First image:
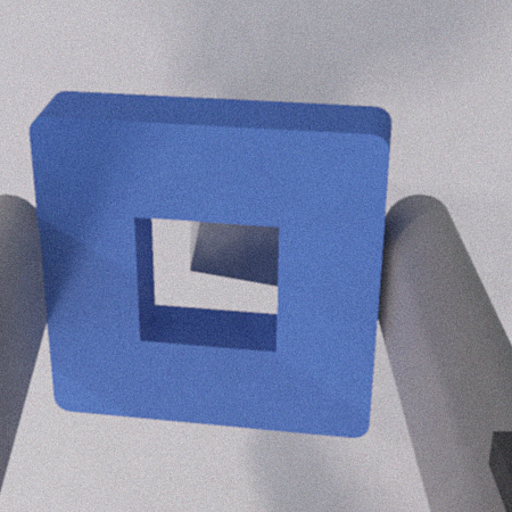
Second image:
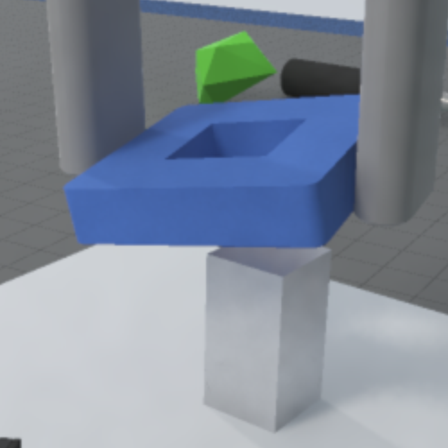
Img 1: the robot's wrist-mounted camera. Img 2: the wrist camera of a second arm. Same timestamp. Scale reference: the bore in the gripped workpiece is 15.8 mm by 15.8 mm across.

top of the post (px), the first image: [252, 231]
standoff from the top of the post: 8 mm
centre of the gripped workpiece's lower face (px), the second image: [247, 193]
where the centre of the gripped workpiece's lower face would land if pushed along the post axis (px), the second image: [245, 244]
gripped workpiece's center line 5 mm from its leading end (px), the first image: [212, 271]
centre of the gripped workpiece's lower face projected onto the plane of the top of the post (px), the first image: [218, 226]
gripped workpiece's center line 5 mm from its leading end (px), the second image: [241, 161]

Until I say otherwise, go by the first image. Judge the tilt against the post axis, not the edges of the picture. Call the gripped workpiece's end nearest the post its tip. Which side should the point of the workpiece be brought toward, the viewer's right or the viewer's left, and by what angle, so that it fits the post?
The viewer's left, 11°

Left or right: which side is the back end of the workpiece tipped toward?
Left

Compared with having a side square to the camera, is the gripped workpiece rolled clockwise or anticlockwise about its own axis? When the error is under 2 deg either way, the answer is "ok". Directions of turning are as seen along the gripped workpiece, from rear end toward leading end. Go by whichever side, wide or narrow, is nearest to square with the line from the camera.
anticlockwise
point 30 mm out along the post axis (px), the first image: [265, 338]
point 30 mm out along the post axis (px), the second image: [279, 47]

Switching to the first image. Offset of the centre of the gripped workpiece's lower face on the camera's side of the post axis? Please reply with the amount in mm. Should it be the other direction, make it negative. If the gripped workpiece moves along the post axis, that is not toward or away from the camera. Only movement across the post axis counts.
+1

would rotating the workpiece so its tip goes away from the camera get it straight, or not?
yes

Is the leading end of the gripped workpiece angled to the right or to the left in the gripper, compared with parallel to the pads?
right

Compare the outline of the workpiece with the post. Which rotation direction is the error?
Counterclockwise

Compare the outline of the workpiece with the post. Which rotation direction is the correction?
Clockwise
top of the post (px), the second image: [269, 251]
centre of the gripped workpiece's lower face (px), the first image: [219, 251]
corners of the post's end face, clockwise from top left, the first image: [210, 171], [317, 191], [293, 289], [189, 271]
